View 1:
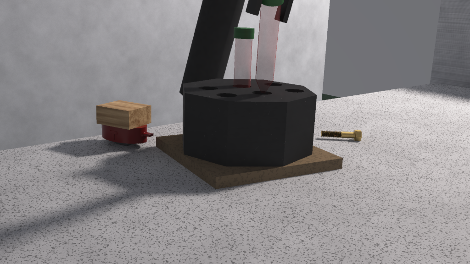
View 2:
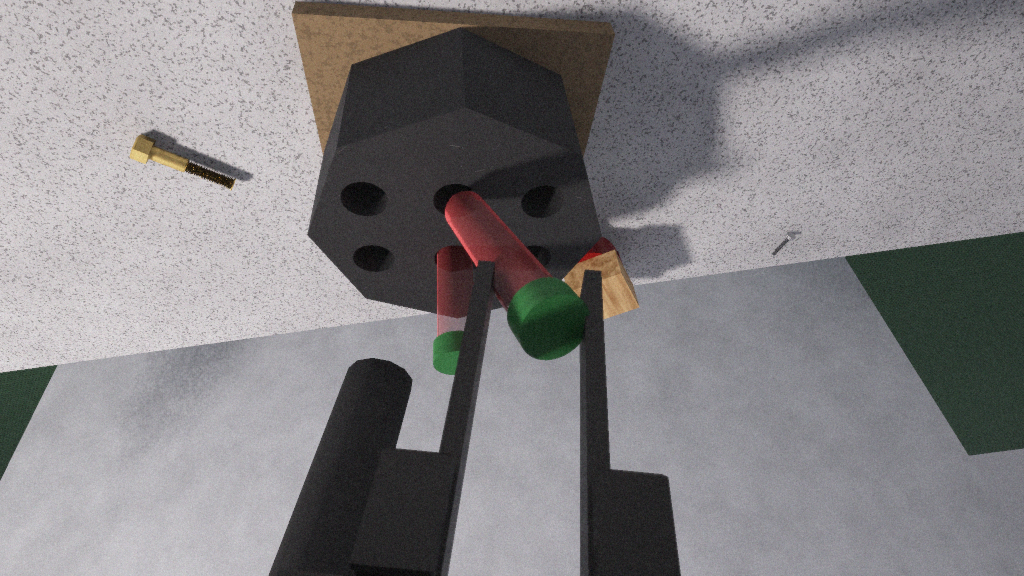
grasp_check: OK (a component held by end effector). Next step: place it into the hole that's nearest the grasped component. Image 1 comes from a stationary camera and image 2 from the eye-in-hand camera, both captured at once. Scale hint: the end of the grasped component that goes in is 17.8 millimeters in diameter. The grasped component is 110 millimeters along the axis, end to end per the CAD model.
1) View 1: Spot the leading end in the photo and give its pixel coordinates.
[263, 92]
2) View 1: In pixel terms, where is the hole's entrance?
[261, 92]
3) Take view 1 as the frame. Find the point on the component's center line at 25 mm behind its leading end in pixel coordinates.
[265, 71]
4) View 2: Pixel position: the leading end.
[456, 198]
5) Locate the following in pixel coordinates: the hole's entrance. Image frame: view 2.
[455, 201]
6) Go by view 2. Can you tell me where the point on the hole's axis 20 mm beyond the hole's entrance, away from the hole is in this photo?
[456, 233]
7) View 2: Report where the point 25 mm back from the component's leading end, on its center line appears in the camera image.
[471, 218]
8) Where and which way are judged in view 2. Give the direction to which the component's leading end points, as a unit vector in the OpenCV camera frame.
[-0.35, -0.46, 0.82]
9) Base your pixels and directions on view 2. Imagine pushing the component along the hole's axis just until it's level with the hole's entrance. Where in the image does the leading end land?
[455, 197]
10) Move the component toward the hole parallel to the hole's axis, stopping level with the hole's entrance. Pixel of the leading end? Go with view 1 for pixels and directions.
[263, 93]
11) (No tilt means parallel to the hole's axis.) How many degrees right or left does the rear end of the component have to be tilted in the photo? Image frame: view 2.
14° left.
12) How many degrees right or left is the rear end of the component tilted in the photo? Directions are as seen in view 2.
14° right.
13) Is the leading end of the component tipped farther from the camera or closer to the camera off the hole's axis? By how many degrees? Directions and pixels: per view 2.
23 deg farther
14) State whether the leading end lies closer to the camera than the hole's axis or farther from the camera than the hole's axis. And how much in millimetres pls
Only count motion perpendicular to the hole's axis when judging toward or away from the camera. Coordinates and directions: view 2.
2.4 mm closer
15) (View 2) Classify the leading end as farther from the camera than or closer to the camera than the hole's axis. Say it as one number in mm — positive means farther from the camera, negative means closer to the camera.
-2.4
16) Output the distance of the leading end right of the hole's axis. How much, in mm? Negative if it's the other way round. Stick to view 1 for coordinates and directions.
+1.3
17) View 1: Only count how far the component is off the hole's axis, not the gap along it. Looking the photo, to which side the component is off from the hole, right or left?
Right
